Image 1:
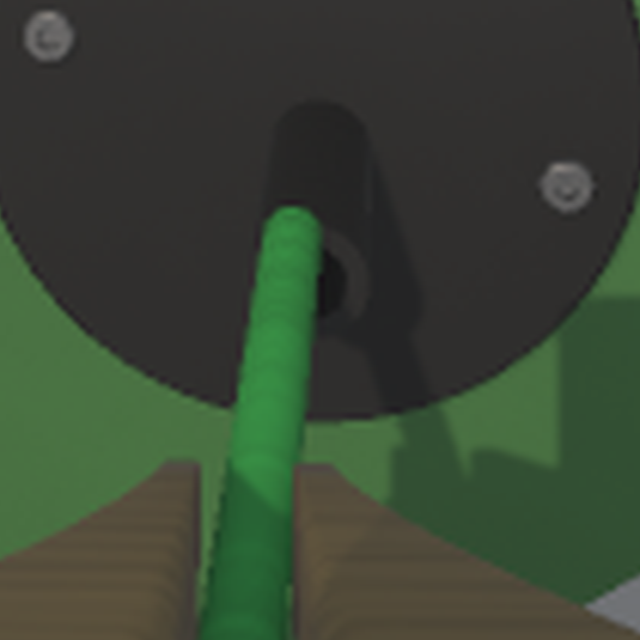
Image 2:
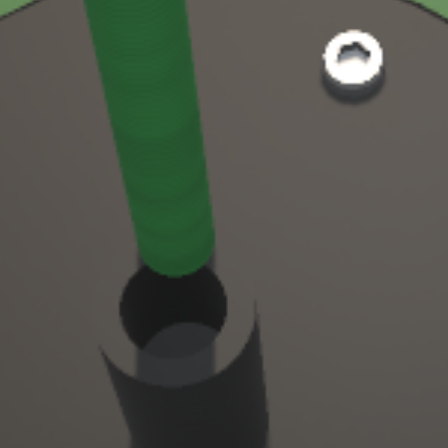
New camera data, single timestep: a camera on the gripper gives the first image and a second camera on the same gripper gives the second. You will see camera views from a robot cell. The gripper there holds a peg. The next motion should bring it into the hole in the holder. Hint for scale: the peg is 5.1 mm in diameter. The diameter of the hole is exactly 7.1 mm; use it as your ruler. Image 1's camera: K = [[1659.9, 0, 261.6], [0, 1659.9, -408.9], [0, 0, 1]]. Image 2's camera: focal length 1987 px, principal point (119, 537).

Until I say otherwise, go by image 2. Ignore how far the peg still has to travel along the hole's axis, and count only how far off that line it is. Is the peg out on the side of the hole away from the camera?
Yes

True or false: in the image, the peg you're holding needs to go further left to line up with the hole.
True

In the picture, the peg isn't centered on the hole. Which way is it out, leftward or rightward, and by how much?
Rightward, 1.1 mm

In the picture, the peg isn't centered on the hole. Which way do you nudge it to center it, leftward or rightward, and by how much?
Leftward, 1.1 mm
